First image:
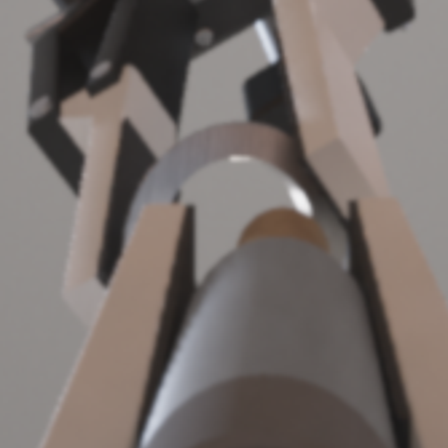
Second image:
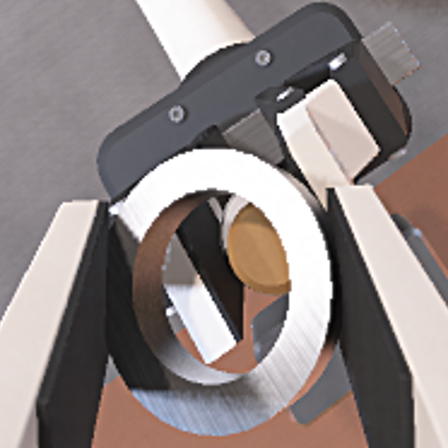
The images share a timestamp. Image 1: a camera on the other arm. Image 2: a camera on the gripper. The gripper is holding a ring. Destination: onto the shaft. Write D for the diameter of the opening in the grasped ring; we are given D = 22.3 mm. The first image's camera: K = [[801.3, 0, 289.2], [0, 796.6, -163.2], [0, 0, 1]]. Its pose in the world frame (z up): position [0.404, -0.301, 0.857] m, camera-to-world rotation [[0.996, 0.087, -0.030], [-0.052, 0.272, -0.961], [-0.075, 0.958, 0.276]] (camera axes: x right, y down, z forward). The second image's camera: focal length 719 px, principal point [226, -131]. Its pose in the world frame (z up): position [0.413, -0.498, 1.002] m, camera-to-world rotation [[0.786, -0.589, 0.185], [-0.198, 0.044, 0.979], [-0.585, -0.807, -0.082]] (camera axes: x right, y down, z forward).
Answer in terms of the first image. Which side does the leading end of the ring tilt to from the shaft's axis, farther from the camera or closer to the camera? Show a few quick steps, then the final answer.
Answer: Leading end at [238, 240]
10 mm back along its center line: [231, 234]
If it were straight, that would be at [243, 219]
The difference has a component of 16.0 px farther from the camera
At about 6.83 px/mm, that's 16.0 / 6.83 = 2.3 mm
Its tail end leans asin(2.3 / 10) = 13° that way, so its leading end points closer to the camera
Answer: closer

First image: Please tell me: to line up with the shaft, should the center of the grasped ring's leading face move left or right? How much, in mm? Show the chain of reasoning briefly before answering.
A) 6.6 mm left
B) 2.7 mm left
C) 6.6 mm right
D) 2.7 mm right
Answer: Leading end at [238, 240], shaft at [283, 254]
Gap along the axis ≈ 4.5 mm
Pushed straight on, it lands at [235, 250]
Its miss has a component of 47.5 px left
Scale that way ≈ 7.23 px/mm
Offset = 47.5 / 7.23 = 6.6 mm
Answer: C

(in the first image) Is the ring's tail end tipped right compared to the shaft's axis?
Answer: no
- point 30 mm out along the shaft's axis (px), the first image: [286, 197]
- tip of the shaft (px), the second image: [270, 245]
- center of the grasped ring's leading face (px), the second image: [233, 278]
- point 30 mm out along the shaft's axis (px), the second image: [263, 267]
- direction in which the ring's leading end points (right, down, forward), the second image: [0.33, 0.45, 0.83]
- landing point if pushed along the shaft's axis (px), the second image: [235, 275]

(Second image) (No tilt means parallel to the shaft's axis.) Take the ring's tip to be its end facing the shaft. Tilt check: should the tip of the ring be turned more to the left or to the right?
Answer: left
